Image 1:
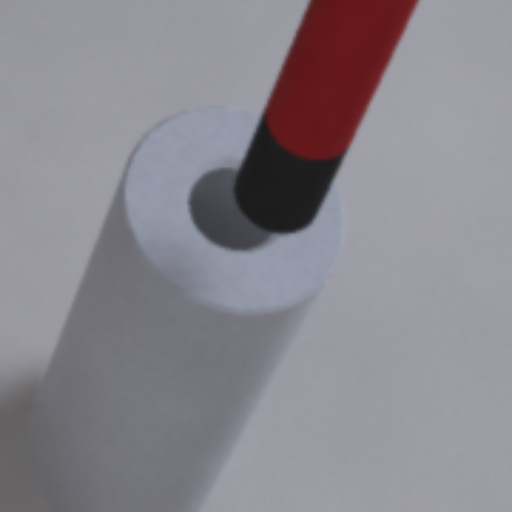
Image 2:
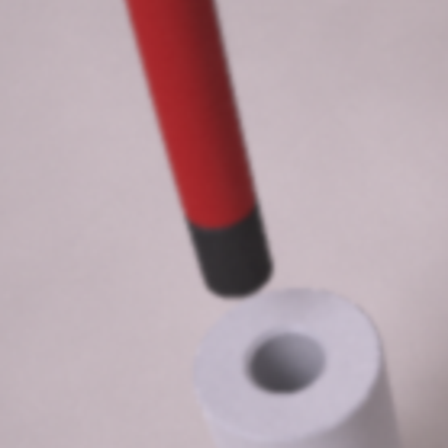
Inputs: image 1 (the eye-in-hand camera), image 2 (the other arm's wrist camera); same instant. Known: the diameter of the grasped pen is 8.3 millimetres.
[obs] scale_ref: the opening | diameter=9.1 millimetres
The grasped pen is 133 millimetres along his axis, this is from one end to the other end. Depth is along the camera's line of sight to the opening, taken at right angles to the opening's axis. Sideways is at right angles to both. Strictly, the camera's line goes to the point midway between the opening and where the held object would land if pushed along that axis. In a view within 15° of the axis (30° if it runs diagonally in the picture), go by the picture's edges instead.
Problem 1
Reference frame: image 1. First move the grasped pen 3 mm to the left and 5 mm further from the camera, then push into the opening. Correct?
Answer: Yes. It's already straight, so go ahead.
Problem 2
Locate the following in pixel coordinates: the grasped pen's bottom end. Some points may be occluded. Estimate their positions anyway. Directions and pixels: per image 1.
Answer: [274, 200]
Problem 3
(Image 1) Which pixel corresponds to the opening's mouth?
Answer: [234, 204]
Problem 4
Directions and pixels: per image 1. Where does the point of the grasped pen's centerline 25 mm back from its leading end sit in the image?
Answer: [345, 41]
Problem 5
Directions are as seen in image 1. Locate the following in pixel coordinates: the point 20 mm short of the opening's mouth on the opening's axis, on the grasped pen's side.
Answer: [286, 94]
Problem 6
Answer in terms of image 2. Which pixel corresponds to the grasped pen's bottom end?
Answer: [239, 276]
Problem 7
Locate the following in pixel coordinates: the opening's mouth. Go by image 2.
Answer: [286, 359]
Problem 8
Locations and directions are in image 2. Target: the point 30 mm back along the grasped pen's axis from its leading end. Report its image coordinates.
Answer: [189, 82]
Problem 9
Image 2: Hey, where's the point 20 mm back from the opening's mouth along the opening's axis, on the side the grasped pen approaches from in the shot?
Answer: [254, 245]
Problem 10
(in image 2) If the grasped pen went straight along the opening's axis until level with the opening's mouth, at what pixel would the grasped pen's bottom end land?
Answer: [256, 334]
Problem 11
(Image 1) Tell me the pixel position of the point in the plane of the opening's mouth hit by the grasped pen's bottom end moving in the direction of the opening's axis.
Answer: [247, 256]
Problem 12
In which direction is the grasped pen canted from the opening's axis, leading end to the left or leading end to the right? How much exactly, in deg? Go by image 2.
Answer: left, 1°
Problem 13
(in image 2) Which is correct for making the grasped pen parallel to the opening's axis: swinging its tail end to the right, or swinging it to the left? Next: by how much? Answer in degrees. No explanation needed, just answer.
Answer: left, 1°
